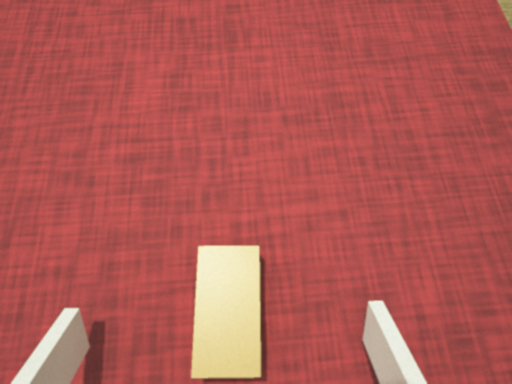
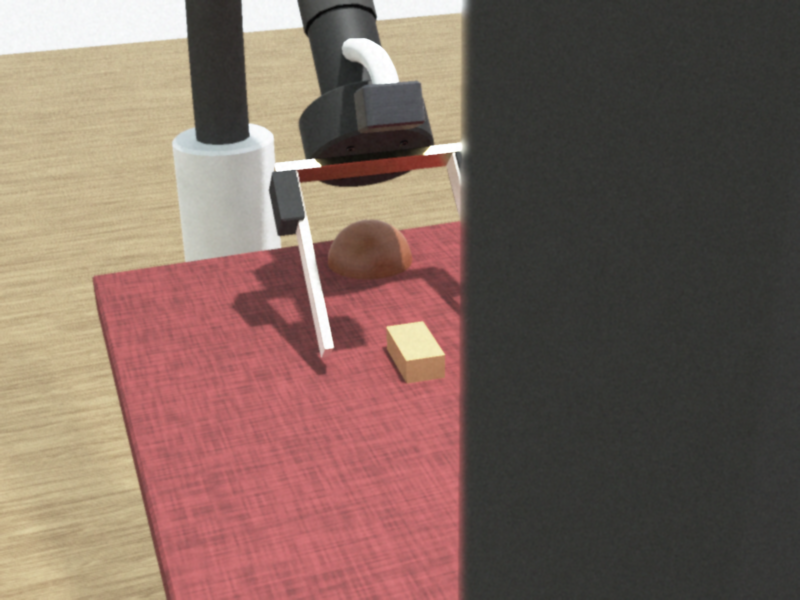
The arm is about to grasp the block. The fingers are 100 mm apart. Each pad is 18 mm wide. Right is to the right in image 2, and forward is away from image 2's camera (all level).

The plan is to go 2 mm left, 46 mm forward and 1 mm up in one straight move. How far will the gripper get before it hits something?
All the way
